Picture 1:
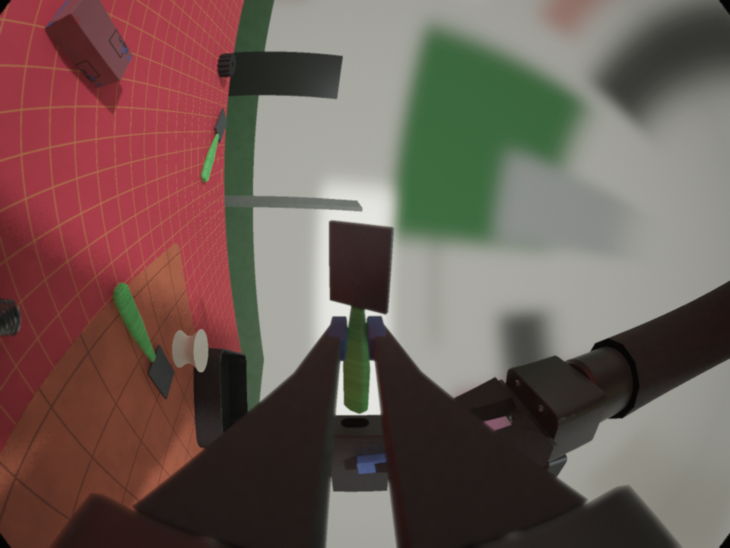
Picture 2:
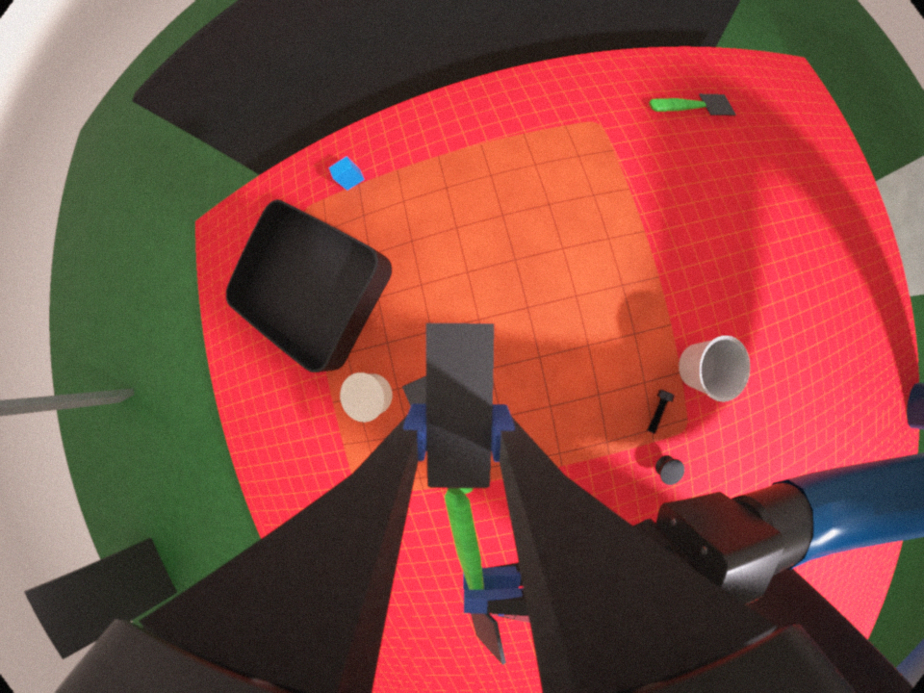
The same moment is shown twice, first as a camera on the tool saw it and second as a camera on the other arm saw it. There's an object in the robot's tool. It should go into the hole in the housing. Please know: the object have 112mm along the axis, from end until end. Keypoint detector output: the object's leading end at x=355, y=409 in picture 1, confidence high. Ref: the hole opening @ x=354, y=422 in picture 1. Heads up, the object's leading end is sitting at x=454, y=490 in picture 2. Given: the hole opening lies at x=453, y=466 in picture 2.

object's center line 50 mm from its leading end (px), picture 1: x=356, y=345
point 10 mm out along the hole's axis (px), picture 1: x=354, y=410
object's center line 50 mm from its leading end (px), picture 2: x=473, y=576
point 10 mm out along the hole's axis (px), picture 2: x=453, y=487
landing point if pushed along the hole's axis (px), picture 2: x=455, y=467
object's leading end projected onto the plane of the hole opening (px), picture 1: x=356, y=423
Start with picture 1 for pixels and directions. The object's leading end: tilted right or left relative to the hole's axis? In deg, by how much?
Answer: left, 1°
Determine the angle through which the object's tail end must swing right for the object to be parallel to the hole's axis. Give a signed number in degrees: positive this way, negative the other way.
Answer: -1
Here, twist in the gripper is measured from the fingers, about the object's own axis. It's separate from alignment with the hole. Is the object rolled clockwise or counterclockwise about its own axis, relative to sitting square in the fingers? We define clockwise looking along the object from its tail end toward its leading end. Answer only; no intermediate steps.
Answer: clockwise
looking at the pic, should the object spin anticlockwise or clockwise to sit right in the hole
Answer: anticlockwise
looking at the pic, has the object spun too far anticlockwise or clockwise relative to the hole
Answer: clockwise
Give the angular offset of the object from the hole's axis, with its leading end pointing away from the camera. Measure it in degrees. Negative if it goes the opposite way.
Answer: +11
